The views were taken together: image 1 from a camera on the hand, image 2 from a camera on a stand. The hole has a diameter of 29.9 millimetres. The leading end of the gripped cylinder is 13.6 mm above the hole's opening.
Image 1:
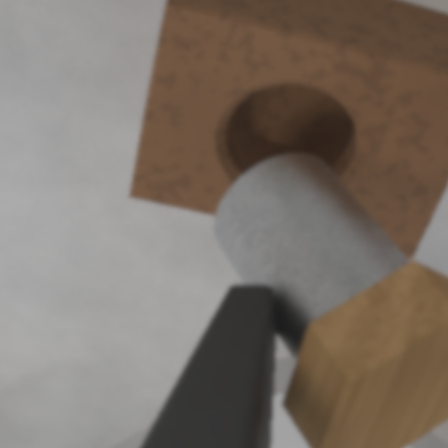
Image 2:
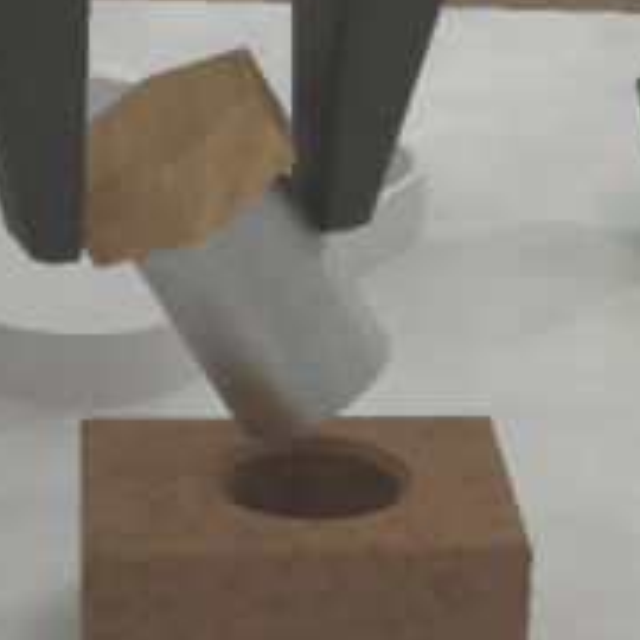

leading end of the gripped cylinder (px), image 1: x=275, y=208
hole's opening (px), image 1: x=290, y=146
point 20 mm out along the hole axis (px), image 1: x=286, y=201
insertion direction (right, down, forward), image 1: [-0.03, -0.69, 0.72]
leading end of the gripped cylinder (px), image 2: x=314, y=383
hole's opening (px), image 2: x=311, y=476
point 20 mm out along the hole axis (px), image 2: x=314, y=365
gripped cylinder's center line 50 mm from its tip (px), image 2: x=165, y=146
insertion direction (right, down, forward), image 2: [-0.04, 0.93, 0.35]
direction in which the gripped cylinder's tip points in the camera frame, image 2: [0.47, 0.78, 0.41]
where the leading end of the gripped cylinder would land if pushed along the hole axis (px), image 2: x=312, y=457
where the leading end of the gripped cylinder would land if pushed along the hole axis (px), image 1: x=279, y=171
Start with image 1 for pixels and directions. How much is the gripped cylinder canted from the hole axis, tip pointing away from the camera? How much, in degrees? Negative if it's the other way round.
-3
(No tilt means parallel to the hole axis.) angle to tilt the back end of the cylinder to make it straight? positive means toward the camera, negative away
+3°
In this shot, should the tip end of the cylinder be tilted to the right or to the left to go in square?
It should be tilted to the right.
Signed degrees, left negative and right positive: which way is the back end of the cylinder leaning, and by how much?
+31°
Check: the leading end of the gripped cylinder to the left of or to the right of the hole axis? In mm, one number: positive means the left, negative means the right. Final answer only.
2.1
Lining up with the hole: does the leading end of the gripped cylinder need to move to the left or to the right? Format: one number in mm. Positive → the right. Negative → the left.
2.1
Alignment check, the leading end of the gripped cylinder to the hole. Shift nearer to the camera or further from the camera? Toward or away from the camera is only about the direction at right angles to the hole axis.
nearer
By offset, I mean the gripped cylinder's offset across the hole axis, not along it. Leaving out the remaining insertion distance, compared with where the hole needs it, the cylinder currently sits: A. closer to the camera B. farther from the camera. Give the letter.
B
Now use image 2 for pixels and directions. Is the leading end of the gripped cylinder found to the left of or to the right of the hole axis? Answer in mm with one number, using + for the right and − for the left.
0.1
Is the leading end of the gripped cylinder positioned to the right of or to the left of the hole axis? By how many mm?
right, 0.1 mm
